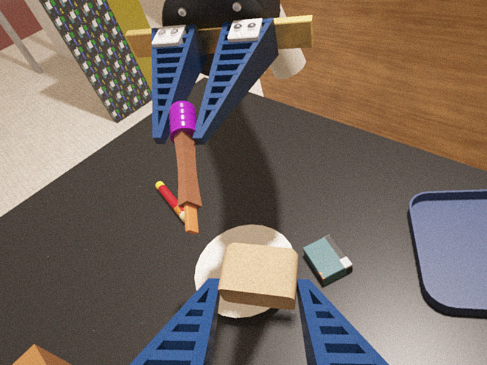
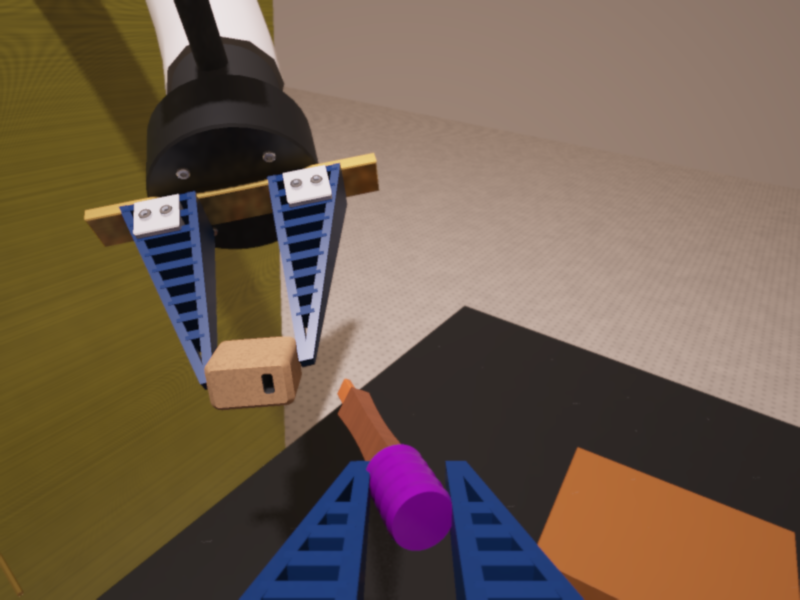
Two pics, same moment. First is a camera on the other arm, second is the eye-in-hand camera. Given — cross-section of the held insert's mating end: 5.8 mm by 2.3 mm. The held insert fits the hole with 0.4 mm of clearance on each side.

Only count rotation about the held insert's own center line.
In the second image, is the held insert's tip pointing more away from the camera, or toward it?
Away
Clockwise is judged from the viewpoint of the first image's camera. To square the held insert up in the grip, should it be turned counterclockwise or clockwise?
Clockwise
